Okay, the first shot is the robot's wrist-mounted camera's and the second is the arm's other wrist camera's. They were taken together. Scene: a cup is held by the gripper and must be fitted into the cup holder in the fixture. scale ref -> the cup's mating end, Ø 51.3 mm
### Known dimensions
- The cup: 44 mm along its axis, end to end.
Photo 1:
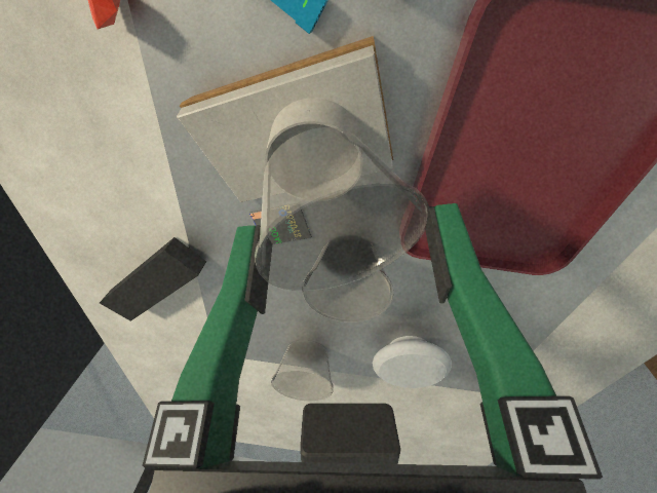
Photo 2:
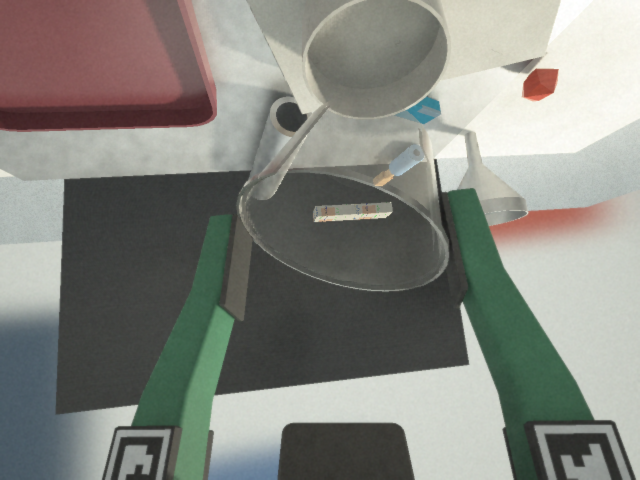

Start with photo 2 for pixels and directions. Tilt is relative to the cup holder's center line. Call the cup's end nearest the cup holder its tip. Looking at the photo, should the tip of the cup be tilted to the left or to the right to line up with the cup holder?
To the left.

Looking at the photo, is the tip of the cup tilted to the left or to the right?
To the right.

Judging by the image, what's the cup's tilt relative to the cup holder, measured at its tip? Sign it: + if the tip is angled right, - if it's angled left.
16°

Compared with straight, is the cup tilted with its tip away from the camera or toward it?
It's tilted with its tip away from the camera.

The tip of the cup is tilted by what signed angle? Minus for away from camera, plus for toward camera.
-9°

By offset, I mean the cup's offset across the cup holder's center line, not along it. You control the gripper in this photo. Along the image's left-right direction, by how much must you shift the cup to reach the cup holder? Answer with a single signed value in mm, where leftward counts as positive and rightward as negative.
-6.6 mm

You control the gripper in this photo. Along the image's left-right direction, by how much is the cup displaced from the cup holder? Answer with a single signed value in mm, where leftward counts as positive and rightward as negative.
+6.6 mm

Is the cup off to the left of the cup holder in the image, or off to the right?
It's off to the left.

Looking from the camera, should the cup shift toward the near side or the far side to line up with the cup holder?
Near side
